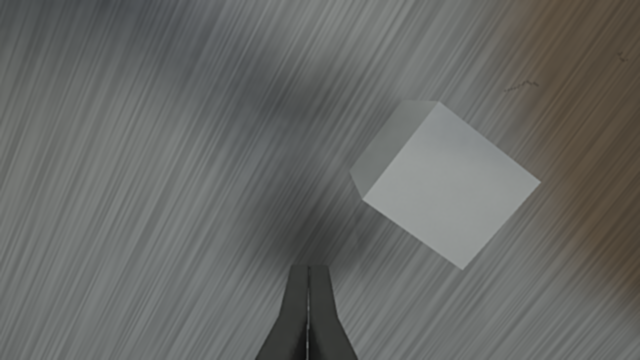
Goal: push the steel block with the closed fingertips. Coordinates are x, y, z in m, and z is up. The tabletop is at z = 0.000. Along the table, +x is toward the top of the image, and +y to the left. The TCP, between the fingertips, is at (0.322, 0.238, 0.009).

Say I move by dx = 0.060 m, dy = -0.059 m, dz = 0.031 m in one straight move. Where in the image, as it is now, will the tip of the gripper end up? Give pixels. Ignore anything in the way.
(613, 97)

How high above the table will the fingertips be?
0.040 m

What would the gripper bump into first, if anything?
The steel block

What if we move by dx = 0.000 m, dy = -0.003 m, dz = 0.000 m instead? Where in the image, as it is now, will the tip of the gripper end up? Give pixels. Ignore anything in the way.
(316, 291)

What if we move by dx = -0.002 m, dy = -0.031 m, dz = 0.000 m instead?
(407, 295)
